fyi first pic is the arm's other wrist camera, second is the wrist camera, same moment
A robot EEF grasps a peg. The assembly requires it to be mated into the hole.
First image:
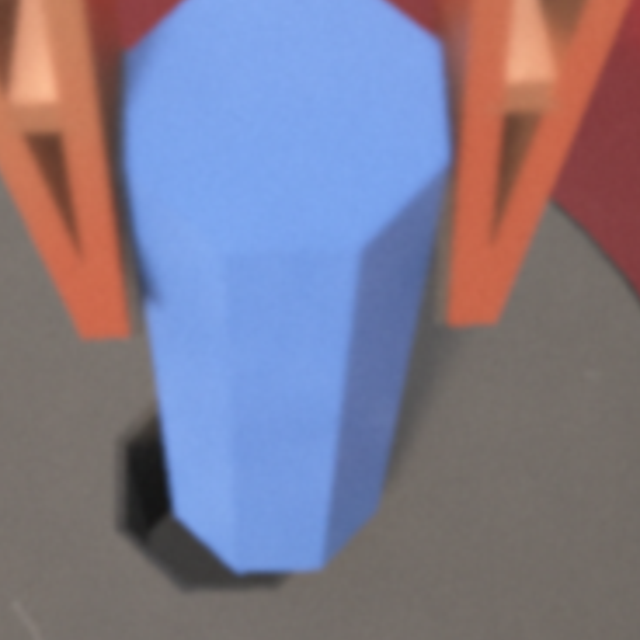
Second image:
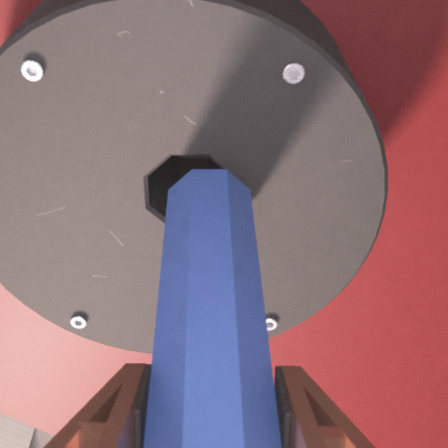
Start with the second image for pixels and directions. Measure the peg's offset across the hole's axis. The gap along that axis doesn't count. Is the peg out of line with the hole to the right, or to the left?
right
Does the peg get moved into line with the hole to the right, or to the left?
left
